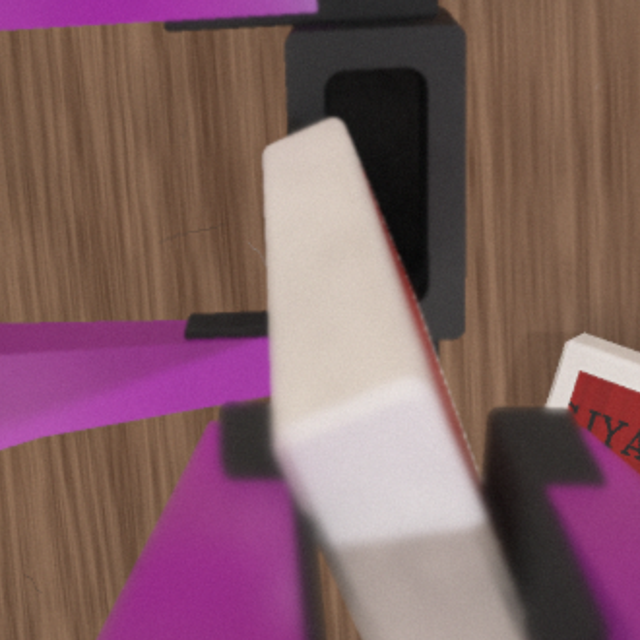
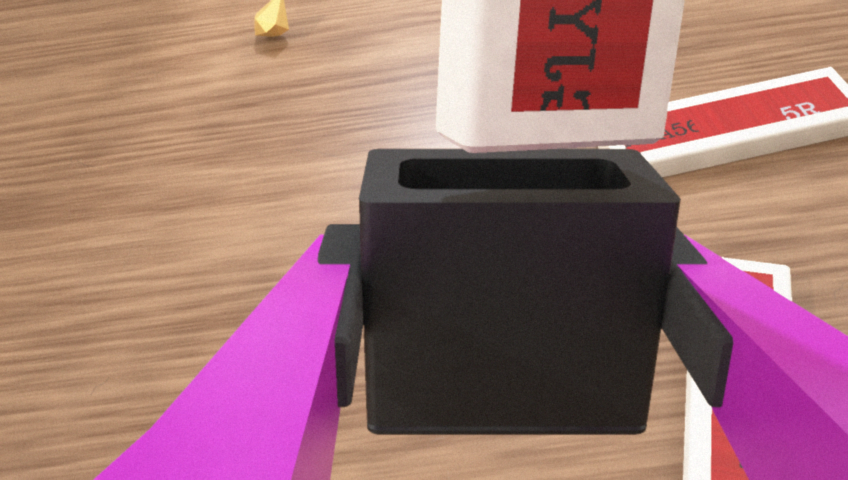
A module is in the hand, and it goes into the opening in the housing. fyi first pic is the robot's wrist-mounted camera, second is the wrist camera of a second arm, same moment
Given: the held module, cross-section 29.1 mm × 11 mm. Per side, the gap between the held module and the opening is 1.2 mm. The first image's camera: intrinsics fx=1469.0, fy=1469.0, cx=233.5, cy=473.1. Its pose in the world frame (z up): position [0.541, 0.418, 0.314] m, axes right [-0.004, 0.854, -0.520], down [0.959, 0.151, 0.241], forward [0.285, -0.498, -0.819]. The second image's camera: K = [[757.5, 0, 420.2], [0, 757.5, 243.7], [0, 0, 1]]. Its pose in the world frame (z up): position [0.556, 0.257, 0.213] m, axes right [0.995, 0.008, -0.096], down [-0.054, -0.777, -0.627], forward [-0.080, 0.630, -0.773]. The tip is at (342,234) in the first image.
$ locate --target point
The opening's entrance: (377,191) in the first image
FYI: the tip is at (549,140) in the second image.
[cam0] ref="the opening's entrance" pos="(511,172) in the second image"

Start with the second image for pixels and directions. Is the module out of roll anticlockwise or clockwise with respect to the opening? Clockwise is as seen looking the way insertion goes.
Anticlockwise

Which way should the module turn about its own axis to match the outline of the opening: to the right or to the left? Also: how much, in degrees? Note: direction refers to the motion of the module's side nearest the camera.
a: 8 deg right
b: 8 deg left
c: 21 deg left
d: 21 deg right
c

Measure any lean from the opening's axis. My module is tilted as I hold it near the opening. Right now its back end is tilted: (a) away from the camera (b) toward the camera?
a

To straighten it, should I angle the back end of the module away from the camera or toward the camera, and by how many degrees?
Toward the camera, 4 degrees

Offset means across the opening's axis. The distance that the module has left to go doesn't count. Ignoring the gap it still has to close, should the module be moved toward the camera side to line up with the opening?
No

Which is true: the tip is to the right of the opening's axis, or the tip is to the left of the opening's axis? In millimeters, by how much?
Right, 4.9 mm

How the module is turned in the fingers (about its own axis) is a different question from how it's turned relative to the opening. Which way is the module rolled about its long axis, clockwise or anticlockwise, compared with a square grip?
Anticlockwise

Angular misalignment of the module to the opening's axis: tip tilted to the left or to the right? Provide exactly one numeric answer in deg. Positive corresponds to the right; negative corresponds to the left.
-2
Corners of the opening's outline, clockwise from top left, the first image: (322,70), (428,65), (429,305), (330,309)
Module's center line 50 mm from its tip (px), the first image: (372,361)
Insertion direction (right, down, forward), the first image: [0.08, -0.36, 0.93]
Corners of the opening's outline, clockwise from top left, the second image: (399,158), (612,158), (635,189), (397,189)
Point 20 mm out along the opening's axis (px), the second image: (518,26)
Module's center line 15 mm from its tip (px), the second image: (562,21)
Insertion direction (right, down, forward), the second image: [0.00, 0.91, 0.41]
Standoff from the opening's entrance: 6.1 mm
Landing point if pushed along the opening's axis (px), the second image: (546,184)
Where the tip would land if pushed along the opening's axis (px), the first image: (343,224)

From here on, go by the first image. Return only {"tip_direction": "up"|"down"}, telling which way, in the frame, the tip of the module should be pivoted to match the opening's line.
{"tip_direction": "down"}
